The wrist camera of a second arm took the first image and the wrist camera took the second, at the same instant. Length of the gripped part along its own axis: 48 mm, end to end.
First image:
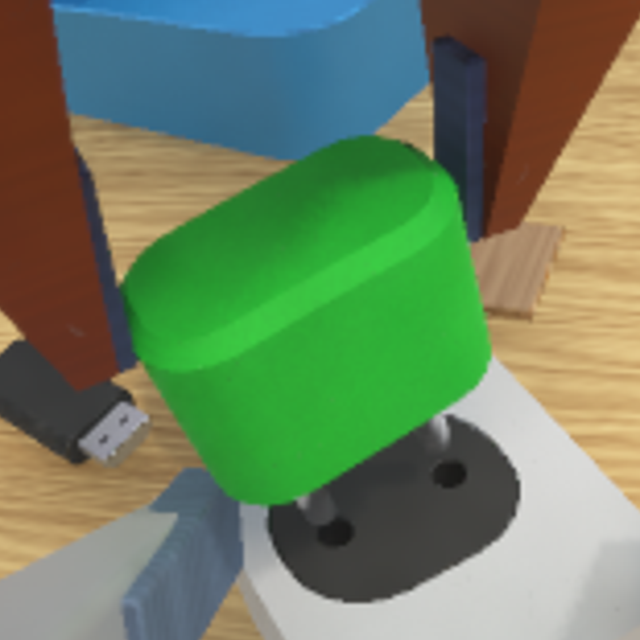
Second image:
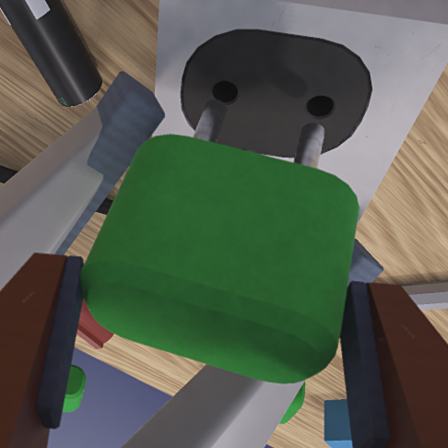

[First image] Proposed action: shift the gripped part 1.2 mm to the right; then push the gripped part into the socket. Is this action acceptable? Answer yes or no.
No. Tilt the gripped part's rear end 7 degrees to the right and 4 degrees further from the camera, pivoting on its leading end. Then make that move, and guide it straight in.
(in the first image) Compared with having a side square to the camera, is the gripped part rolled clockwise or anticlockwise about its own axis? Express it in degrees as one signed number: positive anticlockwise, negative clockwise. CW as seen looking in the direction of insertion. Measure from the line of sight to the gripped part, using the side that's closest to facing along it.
+11
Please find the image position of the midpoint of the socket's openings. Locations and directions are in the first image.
[392, 501]
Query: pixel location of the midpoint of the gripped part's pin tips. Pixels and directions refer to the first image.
[379, 478]
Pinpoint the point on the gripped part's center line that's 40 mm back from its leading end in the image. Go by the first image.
[298, 283]
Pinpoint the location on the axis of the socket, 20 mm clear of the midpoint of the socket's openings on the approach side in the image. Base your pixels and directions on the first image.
[374, 408]
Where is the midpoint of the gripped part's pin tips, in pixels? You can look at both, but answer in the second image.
[264, 118]
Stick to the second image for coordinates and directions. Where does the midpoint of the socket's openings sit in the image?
[272, 100]
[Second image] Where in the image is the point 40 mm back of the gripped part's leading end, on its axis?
[212, 289]
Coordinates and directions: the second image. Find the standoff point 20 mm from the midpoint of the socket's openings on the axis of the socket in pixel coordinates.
[265, 173]
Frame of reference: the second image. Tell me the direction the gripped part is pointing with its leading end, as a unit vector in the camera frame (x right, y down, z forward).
[0.30, -0.80, 0.52]
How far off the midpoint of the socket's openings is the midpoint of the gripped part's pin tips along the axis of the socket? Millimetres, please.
5.9 mm
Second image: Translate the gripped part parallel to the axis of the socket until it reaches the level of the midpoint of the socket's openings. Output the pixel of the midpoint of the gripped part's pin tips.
[266, 98]
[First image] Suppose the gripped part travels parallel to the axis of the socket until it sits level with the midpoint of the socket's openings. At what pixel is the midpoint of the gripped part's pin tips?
[384, 503]
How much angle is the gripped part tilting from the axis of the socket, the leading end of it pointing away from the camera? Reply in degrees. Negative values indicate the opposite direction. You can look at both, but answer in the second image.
0
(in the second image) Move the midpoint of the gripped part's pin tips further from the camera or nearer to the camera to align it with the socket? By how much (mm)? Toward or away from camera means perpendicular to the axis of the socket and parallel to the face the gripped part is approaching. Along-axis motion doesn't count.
Further, 0.5 mm
